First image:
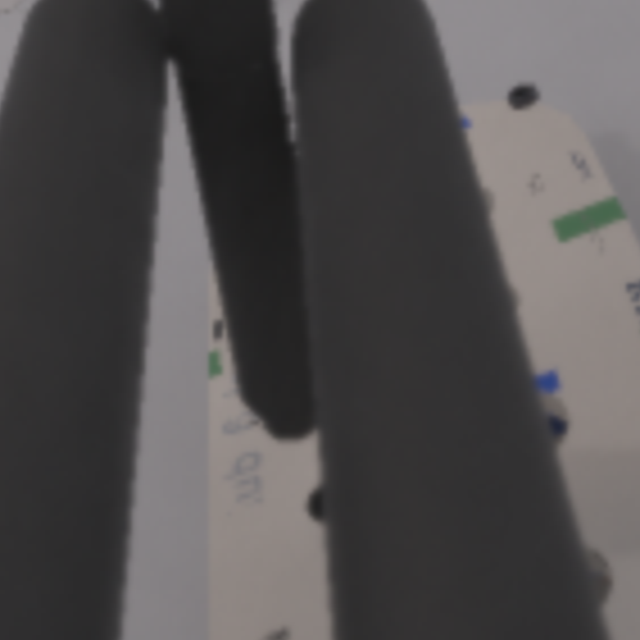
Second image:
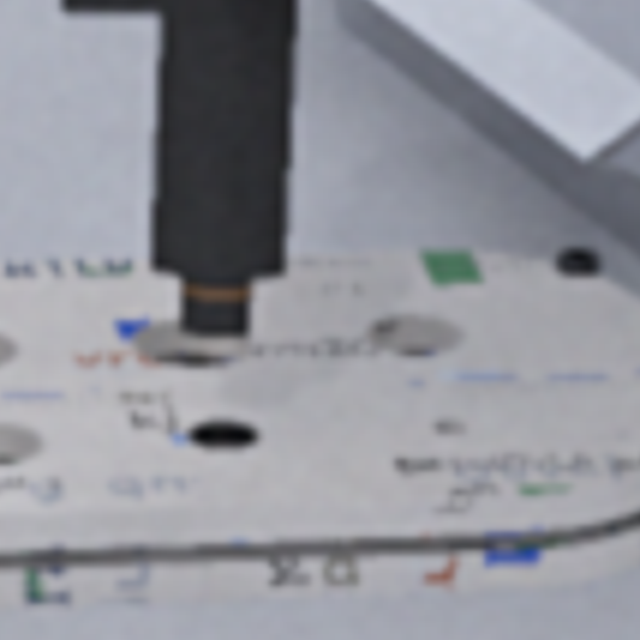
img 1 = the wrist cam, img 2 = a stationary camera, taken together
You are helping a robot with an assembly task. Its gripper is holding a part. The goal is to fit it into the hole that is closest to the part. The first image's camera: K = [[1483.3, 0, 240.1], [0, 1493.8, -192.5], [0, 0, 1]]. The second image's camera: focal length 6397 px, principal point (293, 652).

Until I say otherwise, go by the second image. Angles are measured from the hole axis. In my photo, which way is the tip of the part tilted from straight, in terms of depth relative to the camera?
Toward the camera
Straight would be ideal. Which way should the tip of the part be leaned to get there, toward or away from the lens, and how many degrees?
Away from the lens, 15°
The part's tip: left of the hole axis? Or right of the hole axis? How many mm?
0.9 mm left
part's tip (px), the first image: (292, 419)
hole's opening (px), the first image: (335, 497)
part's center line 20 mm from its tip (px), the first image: (263, 257)
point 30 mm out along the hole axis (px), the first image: (218, 266)
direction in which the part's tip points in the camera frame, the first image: [0.16, 0.93, 0.34]
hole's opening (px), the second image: (223, 435)
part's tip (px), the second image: (214, 333)
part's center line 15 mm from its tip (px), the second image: (222, 157)
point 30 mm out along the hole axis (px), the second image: (231, 107)
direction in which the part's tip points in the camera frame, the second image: [-0.05, 0.98, 0.20]
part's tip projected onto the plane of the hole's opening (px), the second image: (212, 438)
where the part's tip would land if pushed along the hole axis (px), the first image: (329, 492)
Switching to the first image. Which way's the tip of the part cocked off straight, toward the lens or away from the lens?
Away
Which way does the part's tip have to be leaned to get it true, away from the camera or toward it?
Toward
